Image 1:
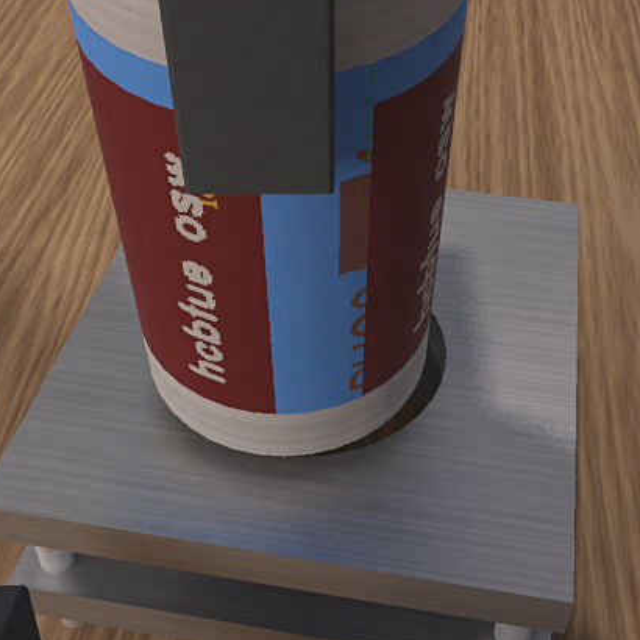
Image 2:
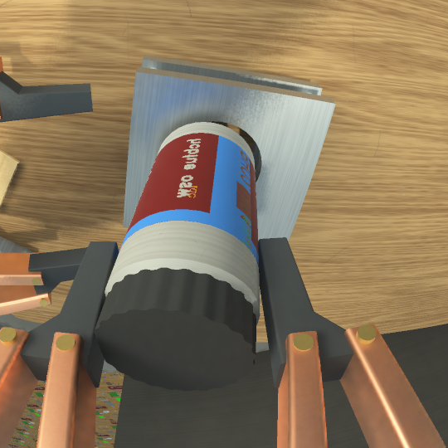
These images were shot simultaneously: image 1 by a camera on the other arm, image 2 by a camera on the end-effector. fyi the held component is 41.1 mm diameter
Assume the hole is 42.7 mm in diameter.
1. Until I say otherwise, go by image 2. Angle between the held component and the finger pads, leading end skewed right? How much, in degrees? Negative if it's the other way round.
6
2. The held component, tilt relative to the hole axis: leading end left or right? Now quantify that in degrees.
6° right
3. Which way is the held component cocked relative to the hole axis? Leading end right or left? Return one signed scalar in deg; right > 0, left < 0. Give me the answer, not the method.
6
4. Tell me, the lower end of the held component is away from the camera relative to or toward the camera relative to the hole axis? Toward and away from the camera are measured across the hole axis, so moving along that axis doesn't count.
toward
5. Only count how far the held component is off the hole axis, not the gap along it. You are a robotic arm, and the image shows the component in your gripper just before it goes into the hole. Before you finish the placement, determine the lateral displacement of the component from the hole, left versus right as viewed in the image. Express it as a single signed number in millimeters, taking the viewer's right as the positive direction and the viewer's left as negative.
-3 mm
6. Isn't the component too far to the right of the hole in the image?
No
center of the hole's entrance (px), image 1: (309, 347)
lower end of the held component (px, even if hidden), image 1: (289, 346)
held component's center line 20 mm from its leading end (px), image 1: (284, 254)
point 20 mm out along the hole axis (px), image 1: (306, 247)
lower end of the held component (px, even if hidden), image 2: (205, 164)
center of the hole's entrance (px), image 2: (212, 166)
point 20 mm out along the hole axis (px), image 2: (214, 192)
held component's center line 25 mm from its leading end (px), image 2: (200, 199)
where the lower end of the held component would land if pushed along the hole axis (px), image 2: (205, 160)
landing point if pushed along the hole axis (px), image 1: (289, 361)
